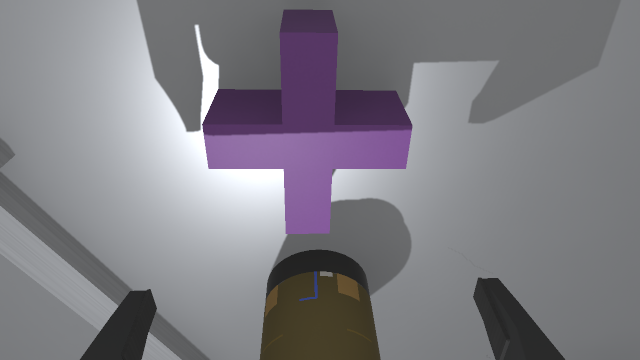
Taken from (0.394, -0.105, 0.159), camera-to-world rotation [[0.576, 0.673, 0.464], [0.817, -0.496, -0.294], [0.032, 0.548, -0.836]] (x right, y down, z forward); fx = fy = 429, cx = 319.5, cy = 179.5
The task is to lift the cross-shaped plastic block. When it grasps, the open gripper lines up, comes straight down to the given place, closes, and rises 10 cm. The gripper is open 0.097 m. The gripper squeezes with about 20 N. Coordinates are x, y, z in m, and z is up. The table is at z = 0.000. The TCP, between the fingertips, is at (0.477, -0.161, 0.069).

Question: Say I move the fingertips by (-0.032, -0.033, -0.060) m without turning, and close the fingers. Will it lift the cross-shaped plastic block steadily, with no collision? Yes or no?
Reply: No

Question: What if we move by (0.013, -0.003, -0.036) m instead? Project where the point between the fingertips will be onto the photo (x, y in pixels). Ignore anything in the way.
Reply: (327, 242)

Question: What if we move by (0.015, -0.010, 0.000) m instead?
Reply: (317, 330)

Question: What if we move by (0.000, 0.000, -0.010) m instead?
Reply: (314, 268)

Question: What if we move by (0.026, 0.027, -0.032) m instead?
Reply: (414, 235)
